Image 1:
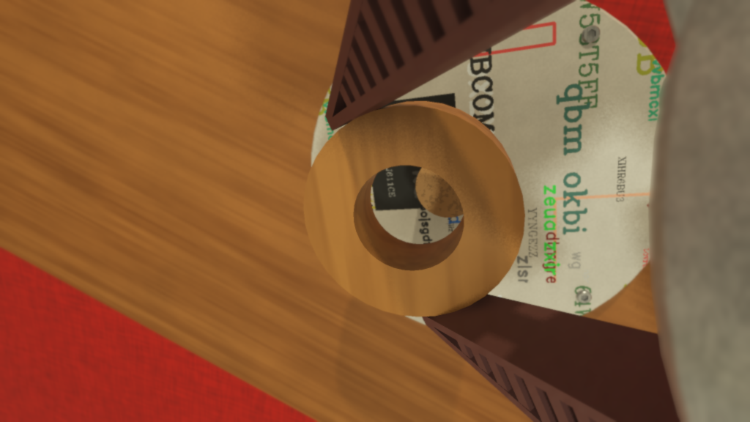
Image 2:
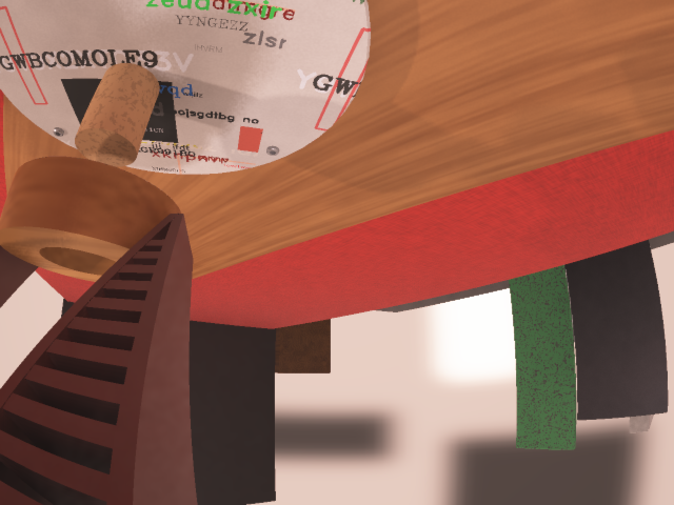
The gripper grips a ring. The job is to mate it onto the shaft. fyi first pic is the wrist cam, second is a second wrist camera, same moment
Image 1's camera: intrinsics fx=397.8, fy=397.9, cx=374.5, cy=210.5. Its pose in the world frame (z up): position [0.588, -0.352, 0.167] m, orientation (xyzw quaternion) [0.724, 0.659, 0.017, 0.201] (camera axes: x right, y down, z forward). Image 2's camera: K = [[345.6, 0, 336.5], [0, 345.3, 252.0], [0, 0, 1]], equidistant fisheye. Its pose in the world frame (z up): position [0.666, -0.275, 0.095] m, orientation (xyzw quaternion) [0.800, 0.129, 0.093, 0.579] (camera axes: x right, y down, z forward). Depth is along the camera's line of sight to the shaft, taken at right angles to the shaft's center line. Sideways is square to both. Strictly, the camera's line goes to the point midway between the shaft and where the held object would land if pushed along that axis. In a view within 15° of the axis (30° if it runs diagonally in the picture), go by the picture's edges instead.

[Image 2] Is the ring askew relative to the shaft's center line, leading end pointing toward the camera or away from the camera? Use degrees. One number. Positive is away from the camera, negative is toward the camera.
0

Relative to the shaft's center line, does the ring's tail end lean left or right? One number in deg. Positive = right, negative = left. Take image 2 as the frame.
0

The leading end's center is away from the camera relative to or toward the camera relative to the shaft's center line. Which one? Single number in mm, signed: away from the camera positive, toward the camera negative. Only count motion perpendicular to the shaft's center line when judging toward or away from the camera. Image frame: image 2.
7.4
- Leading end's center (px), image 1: (417,199)
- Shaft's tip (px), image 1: (447,187)
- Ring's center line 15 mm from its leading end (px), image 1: (408,216)
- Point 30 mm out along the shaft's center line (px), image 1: (439,217)
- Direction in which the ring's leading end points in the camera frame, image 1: [0.24, -0.31, 0.92]
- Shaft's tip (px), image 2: (105,149)
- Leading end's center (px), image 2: (96,205)
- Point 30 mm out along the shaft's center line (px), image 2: (78,243)
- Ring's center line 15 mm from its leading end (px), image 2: (85,253)
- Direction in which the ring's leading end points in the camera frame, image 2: [0.00, -0.95, 0.31]
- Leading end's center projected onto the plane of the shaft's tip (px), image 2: (109,162)
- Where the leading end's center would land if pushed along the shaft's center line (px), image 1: (423,186)

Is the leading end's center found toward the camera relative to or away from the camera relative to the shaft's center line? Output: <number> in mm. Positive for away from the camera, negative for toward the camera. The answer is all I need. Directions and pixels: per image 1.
2.6
